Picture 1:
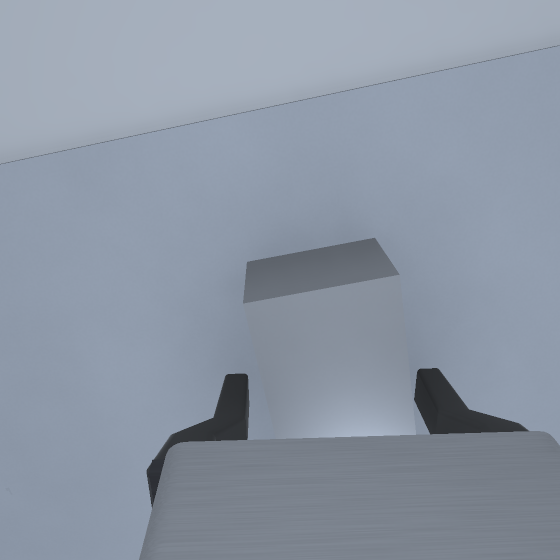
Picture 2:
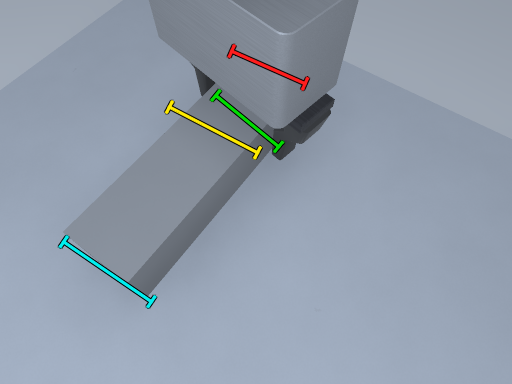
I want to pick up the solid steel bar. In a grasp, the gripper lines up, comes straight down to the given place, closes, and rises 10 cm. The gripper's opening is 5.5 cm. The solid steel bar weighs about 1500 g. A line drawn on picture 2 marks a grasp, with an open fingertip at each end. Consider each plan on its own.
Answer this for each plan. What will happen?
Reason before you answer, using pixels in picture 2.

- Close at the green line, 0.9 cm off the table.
Open fingertips: (215, 95) and (278, 146)
Way in: clear.
The fingers overlap it by 2.1 cm from their tips.
Width at the pads: 4.2 cm
Once gripped, the pads press on it about 10° from head-on.
Weight: about 1500 g
Center of mass: (211, 153), 3.4 cm horizontally from the middle of where it's gripped
That's more twist than the pads can resist.
Answer: It swings in the fingers, since they grip too far from its center of mass.

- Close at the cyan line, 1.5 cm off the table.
Open fingertips: (63, 241) and (151, 301)
Way in: clear.
The fingers overlap it by 1.5 cm from their tips.
Width at the pads: 4.0 cm
Once gripped, the pads press on it head-on.
Weight: about 1500 g
Center of mass: (211, 153), 7.9 cm horizontally from the middle of where it's gripped
That's more twist than the pads can resist.
Answer: It swings in the fingers, since they grip too far from its center of mass.
